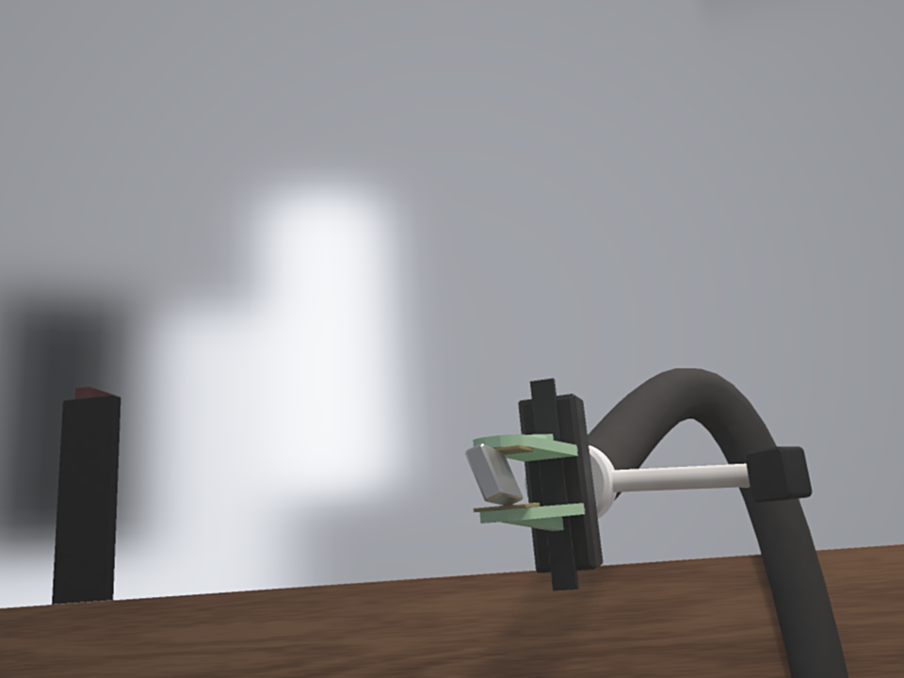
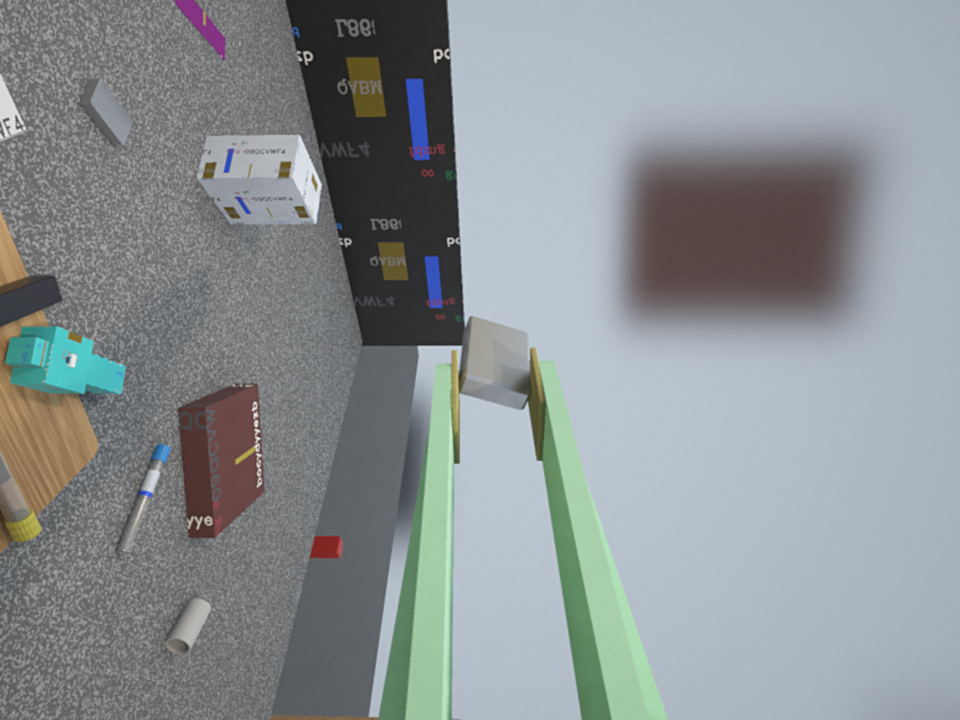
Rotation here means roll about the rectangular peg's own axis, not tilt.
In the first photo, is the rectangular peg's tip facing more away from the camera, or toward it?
toward
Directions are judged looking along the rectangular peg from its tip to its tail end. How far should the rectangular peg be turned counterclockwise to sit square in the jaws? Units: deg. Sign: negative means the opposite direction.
-19.1
